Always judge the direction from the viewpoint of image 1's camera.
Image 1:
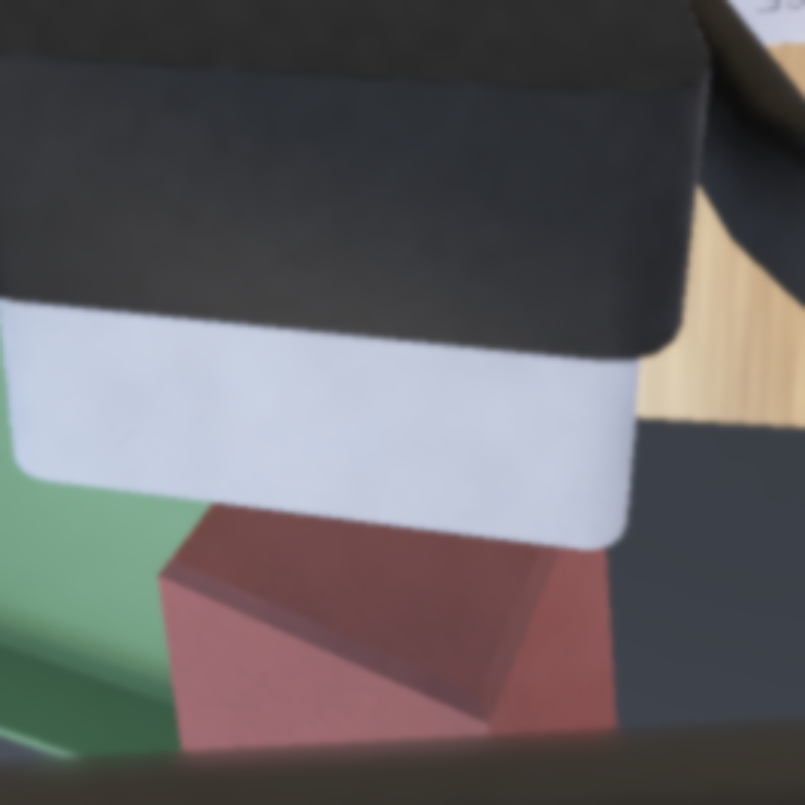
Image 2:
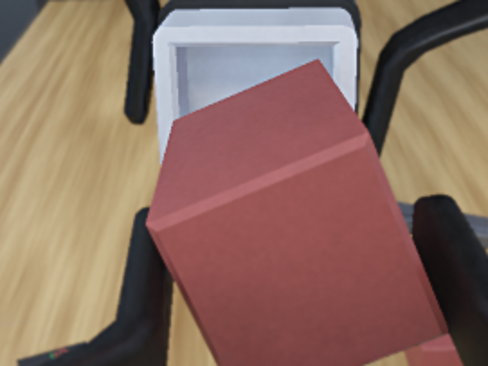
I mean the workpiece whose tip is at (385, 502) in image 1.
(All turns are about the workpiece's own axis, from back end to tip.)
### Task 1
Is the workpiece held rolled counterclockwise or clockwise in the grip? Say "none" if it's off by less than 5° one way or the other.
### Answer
clockwise
